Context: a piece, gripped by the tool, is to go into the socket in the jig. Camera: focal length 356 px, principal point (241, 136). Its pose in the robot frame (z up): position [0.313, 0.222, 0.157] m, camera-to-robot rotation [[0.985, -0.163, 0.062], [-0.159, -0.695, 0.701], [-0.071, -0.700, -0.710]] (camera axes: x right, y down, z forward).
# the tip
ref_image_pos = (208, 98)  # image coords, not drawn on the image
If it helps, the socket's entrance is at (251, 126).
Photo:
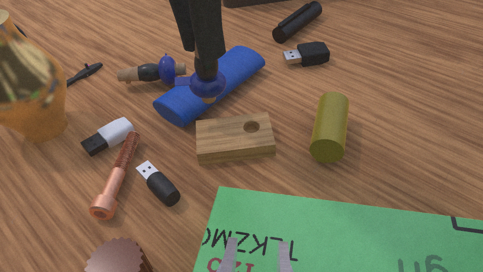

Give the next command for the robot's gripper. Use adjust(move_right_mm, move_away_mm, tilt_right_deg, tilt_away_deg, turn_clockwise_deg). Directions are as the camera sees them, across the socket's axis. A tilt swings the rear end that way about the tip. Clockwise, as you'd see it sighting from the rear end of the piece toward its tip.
adjust(23.2, -15.2, -5, 5, 0)

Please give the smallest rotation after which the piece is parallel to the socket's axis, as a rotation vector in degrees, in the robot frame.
[-6, -4, 0]

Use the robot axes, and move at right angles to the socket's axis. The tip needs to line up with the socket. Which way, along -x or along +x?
+x

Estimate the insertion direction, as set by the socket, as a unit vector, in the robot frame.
[0.00, 0.00, -1.00]

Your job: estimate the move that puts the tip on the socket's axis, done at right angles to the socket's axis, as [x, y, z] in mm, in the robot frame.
[22.4, -16.4, 0.0]
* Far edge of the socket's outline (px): (250, 120)
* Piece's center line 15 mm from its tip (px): (207, 79)
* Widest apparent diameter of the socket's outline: 16 px
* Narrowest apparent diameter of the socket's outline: 11 px
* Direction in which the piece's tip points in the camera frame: [-0.02, 0.64, 0.77]
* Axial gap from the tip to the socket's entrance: 12.6 mm
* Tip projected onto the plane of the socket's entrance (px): (211, 114)
